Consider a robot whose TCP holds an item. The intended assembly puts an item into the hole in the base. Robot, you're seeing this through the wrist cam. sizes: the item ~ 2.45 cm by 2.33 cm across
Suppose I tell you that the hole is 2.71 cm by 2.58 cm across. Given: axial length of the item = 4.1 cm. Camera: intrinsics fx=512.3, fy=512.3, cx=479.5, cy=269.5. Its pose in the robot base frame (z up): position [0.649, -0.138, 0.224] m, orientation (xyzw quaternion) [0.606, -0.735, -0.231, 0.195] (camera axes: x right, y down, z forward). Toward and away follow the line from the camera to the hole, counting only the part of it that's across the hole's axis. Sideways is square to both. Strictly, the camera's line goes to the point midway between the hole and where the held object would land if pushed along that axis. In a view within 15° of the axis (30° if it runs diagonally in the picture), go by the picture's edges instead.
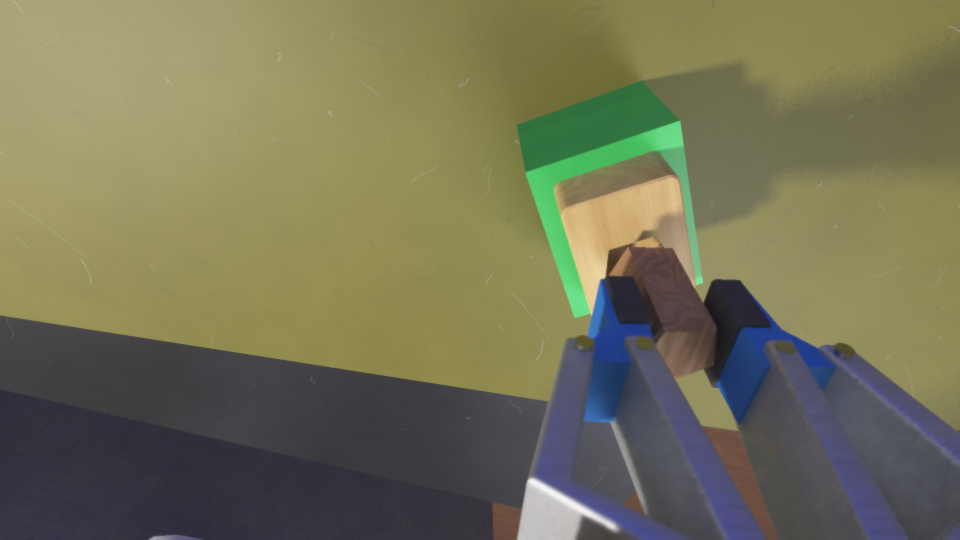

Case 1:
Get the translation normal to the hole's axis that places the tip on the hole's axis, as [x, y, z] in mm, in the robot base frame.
[-4.2, -0.3, 0.0]

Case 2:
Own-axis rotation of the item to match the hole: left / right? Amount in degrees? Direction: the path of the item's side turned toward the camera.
23° left

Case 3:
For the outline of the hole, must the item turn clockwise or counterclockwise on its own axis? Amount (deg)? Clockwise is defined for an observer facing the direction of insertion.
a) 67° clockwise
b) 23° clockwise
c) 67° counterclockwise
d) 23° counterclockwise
d

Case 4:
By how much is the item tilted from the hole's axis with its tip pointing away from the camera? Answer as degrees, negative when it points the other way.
-2

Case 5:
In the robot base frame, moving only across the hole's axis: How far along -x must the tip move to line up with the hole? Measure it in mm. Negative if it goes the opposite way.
4

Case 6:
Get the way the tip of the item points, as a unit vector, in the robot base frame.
[0.04, 0.01, -1.00]

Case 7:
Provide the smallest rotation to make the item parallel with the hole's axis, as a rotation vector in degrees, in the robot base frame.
[0, 2, 0]

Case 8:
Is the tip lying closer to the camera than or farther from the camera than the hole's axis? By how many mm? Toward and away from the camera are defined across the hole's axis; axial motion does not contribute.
4 mm closer

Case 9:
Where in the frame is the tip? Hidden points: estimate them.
(641, 270)

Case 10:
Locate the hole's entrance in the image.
(637, 268)

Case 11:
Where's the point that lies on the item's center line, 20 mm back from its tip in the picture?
(658, 308)

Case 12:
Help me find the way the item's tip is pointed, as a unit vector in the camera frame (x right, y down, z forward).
[-0.02, -0.60, 0.80]

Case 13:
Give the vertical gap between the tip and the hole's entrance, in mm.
7

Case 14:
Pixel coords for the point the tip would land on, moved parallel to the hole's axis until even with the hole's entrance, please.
(636, 259)

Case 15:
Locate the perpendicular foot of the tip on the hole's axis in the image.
(643, 279)

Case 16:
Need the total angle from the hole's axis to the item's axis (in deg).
2
